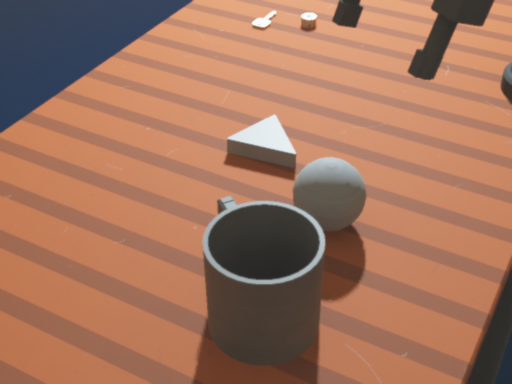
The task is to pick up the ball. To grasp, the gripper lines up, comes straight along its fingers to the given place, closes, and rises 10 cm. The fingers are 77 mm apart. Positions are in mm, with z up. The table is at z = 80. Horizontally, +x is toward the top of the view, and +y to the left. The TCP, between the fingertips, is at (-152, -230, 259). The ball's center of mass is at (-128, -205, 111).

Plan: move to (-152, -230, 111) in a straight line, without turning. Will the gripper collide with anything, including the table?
Yes
